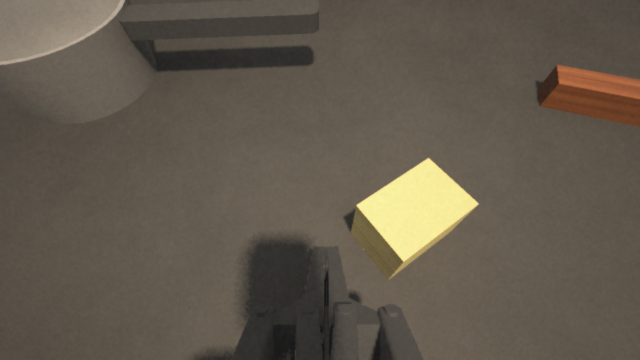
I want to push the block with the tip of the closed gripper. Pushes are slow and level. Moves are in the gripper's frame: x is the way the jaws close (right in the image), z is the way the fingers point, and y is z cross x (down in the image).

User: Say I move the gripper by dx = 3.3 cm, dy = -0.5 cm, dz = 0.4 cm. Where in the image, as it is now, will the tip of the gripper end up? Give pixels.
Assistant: (388, 251)

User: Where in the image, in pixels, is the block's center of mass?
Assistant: (407, 220)

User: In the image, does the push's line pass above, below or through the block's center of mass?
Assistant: Below it

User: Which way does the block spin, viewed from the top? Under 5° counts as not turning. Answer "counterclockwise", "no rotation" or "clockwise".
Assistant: counterclockwise

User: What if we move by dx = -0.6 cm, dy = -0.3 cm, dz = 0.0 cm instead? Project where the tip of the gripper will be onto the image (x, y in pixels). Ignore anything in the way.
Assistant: (313, 259)

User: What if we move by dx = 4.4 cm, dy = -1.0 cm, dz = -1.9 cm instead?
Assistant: (426, 263)
